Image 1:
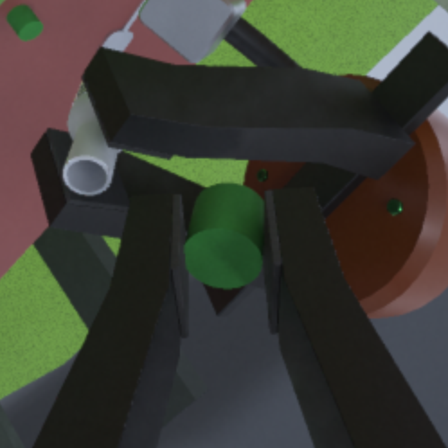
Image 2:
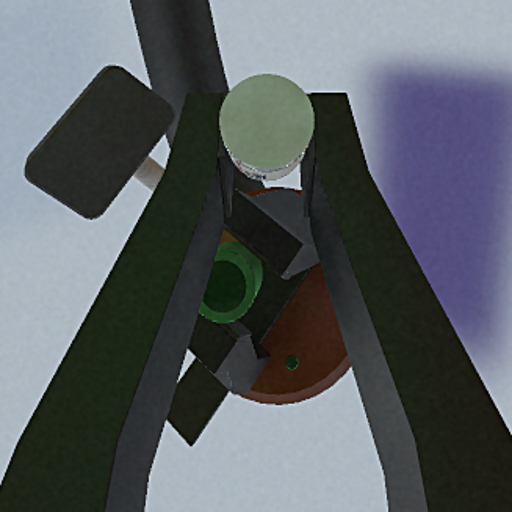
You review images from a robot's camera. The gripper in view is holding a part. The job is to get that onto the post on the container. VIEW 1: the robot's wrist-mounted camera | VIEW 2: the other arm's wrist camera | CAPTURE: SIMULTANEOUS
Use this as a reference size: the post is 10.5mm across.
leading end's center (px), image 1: (230, 210)
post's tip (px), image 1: (86, 176)
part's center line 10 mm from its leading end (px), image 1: (225, 241)
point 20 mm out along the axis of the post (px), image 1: (68, 239)
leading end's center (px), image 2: (222, 286)
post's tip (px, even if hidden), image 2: (266, 155)
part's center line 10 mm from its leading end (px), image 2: (229, 277)
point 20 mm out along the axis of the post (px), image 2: (266, 165)
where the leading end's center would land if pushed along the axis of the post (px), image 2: (222, 286)
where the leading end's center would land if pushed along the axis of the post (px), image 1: (230, 207)
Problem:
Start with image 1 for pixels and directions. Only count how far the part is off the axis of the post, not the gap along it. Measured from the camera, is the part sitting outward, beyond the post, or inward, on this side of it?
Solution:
Outward
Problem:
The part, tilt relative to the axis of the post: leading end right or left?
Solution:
right
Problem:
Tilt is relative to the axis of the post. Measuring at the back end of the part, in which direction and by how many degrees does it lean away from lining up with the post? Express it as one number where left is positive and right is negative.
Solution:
+9°
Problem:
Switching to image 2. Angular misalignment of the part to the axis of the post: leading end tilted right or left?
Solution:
left
